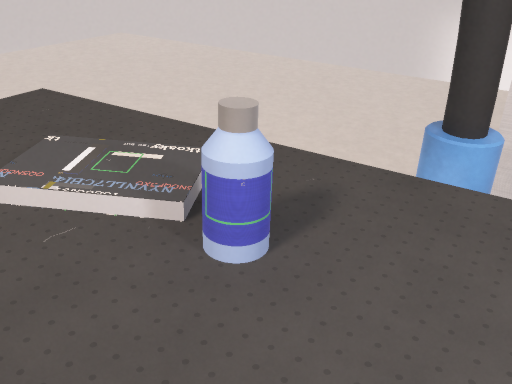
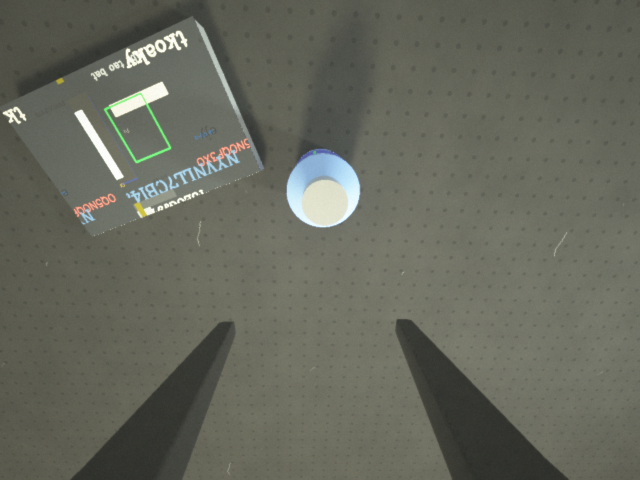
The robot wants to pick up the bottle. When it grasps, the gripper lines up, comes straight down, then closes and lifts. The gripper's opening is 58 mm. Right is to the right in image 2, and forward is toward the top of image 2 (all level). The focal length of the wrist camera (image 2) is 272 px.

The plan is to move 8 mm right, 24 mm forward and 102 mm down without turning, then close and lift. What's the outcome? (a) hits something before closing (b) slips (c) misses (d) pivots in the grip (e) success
e
